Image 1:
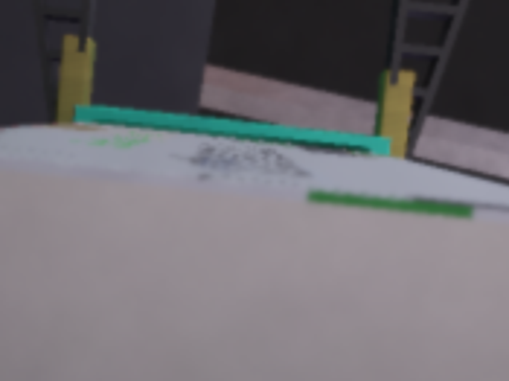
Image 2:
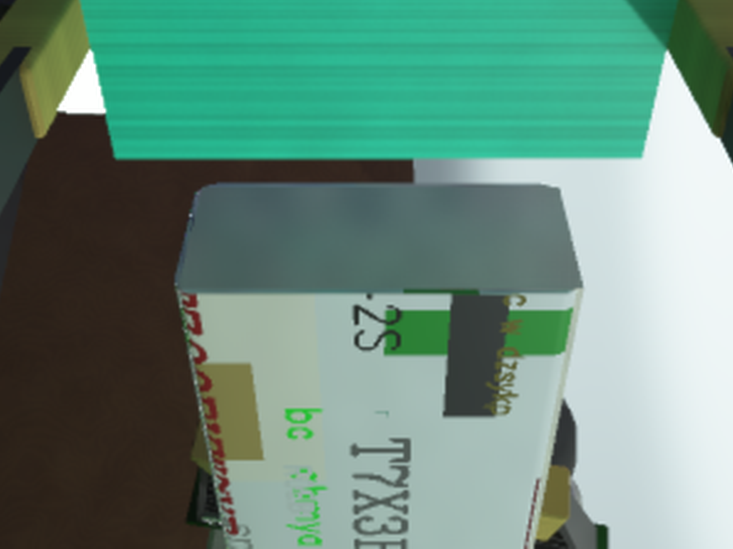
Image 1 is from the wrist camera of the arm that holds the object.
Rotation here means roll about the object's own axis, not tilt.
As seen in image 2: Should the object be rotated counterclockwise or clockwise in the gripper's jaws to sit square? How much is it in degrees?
9 deg clockwise
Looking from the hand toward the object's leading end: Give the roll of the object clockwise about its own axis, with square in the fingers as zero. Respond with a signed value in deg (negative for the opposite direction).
+9
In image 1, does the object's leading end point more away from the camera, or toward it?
Away
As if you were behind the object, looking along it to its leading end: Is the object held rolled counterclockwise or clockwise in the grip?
Clockwise
